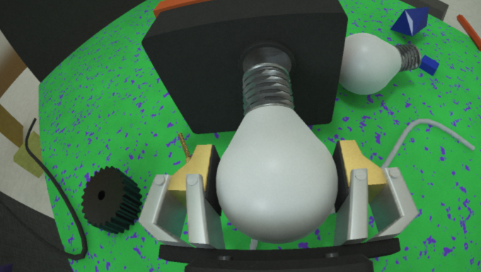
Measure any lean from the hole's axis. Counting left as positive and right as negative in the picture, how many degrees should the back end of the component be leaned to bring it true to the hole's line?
4°
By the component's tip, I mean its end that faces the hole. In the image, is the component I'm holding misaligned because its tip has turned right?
No
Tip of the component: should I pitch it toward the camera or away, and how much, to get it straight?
Away, 10°
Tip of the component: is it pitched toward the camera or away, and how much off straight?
Toward, 10°
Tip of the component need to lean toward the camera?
No
